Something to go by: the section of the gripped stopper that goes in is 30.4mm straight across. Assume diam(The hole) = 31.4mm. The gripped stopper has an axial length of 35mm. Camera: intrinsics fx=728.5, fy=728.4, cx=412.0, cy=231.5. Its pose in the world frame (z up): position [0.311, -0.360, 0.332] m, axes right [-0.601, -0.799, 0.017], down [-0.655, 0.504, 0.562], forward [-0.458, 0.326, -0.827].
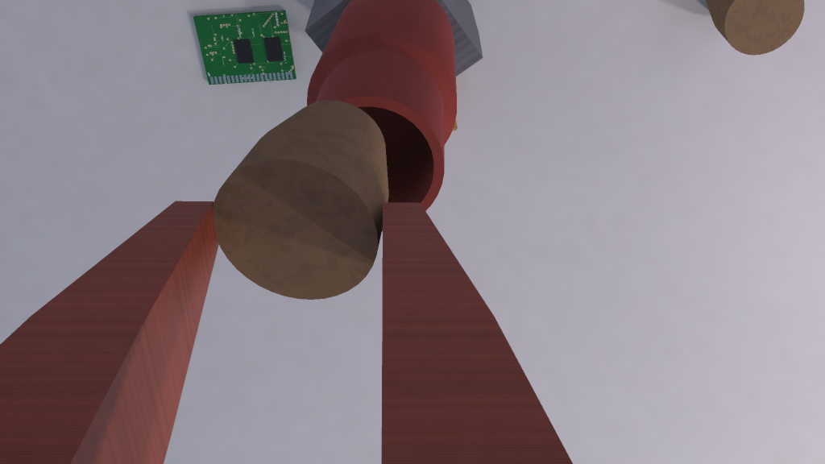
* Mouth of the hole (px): [369, 167]
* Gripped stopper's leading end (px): [336, 146]
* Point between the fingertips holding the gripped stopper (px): [300, 219]
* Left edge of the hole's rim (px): [307, 151]
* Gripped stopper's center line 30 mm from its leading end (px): [302, 218]
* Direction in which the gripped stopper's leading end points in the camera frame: [0.14, -0.56, 0.81]
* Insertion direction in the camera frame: [0.03, -0.50, 0.86]
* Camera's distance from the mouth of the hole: 17.9 cm
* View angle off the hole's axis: 26°
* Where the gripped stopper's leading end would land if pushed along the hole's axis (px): [340, 133]
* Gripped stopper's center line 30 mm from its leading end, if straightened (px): [317, 208]
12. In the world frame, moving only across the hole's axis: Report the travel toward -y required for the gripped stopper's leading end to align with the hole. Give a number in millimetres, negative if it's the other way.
+0.2
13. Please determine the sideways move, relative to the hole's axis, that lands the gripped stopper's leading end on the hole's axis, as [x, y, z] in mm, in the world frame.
[-11.0, -0.2, 0.9]
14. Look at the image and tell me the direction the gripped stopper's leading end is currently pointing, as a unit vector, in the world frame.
[-0.09, -0.13, -0.99]
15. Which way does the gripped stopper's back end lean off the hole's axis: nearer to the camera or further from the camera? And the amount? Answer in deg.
Further, 6°
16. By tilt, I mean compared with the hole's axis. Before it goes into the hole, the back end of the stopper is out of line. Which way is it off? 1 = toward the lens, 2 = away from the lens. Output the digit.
2
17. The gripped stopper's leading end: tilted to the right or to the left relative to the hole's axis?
Right
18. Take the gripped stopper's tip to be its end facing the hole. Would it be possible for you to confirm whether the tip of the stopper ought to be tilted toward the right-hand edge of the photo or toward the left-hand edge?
It ought to be tilted toward the left-hand edge.
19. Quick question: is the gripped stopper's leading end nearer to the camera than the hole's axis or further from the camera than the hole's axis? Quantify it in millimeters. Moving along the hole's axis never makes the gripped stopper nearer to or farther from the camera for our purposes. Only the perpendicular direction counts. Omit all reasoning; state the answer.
Nearer, 6.6 mm
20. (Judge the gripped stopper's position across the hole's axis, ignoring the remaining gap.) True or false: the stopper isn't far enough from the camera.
True
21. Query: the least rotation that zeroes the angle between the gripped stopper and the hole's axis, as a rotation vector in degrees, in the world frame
[7, 0, -1]
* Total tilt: 7°
